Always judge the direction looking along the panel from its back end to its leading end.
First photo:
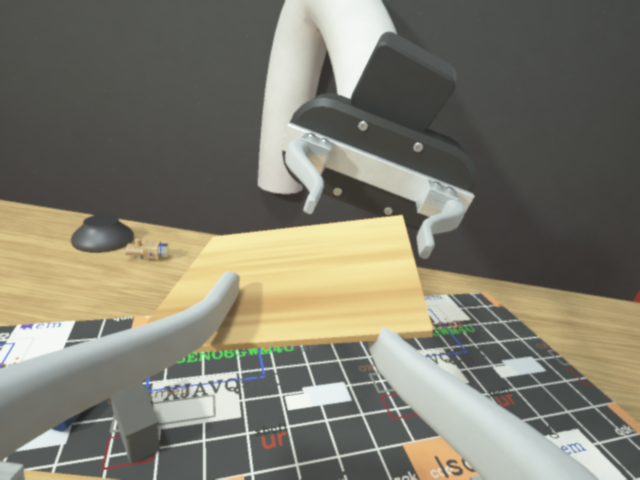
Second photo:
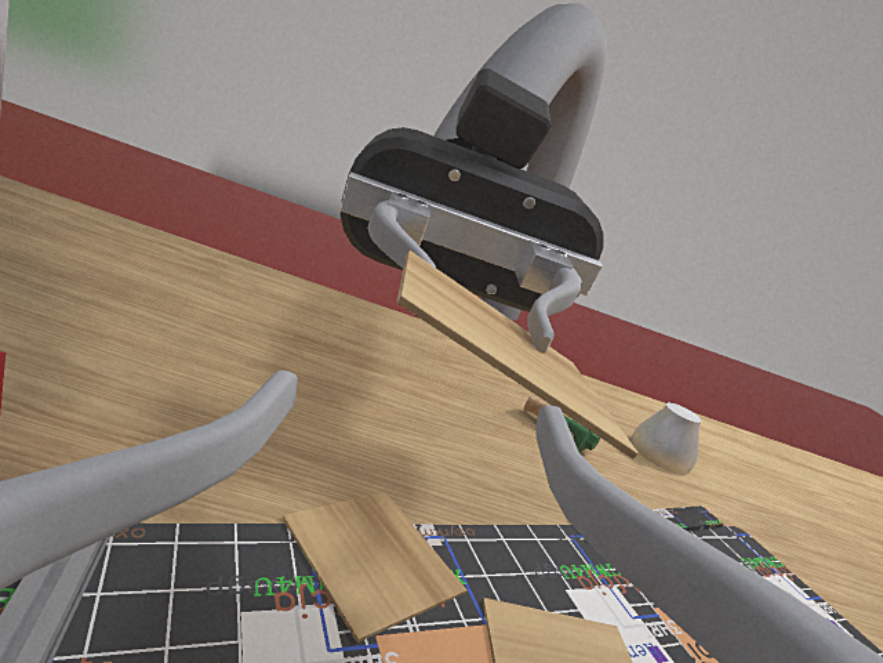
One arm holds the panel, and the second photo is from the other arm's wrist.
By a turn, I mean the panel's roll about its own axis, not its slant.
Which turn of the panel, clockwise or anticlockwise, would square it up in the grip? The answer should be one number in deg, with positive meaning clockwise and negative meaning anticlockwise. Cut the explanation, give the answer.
15.7
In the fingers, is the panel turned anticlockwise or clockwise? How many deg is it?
Anticlockwise, 15.7 degrees
